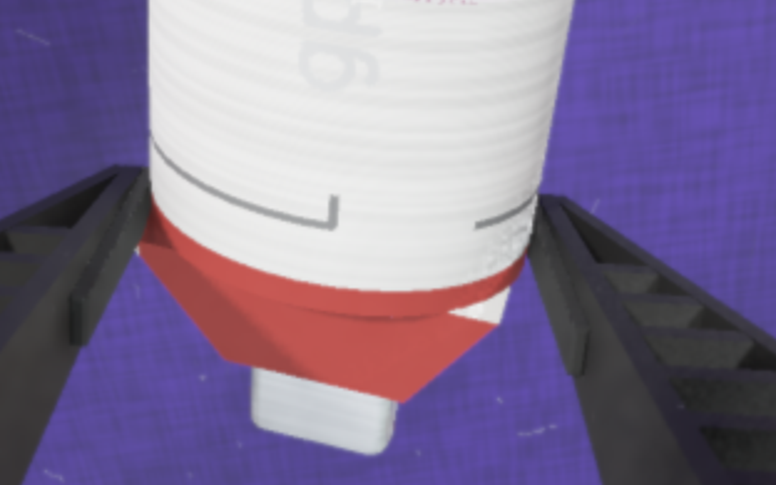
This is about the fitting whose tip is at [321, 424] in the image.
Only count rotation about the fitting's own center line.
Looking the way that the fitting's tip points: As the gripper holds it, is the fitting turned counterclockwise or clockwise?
Clockwise
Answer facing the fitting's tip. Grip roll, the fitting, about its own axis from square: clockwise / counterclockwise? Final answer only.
Counterclockwise
